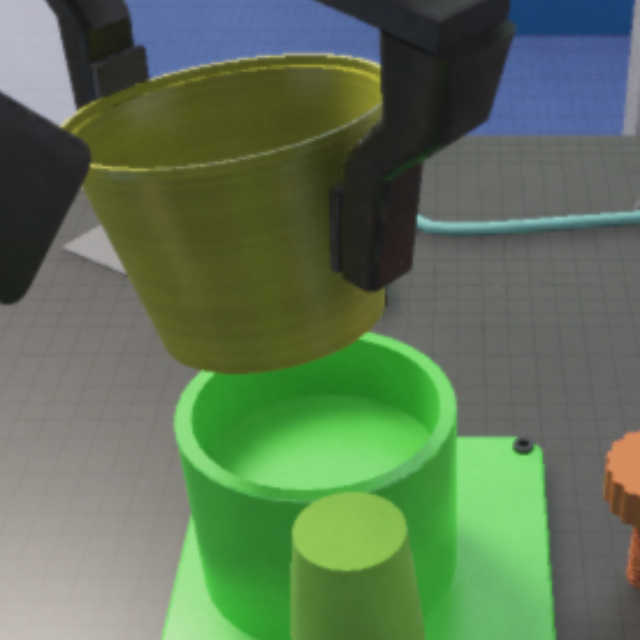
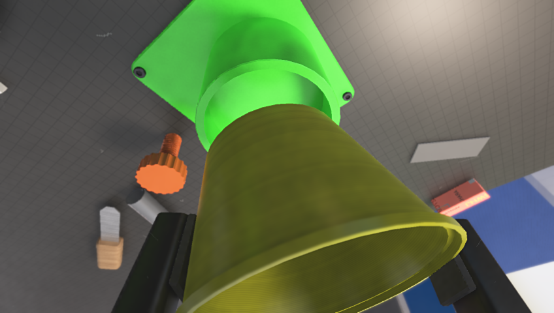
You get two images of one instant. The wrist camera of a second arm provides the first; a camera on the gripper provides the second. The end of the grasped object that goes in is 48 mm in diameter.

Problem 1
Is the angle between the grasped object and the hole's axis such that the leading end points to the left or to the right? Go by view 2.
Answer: Left
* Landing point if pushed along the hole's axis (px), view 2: (269, 112)
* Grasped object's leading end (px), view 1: (274, 318)
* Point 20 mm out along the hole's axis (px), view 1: (309, 337)

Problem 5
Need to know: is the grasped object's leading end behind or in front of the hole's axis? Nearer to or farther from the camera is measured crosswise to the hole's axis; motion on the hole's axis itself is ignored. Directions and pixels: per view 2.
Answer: In front

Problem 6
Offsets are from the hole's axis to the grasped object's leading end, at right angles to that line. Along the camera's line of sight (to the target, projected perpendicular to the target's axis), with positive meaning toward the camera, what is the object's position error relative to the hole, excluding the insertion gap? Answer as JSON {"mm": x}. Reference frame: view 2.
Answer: {"mm": 9.3}
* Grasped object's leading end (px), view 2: (275, 161)
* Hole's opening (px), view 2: (269, 129)
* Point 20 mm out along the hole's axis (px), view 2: (272, 159)
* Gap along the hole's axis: 29.9 mm
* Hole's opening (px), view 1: (316, 407)
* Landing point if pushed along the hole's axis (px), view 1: (287, 426)

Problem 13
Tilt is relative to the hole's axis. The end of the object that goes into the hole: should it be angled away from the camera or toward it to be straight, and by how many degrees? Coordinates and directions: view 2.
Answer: Away from the camera, 2°

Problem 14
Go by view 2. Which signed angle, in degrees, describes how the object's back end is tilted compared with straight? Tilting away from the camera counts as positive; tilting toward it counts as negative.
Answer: +2°
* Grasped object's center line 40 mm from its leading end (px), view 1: (232, 137)

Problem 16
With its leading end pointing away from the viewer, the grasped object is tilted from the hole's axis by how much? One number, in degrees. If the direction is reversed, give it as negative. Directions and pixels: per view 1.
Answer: -8

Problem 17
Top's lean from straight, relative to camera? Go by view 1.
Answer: 8° away from the camera.
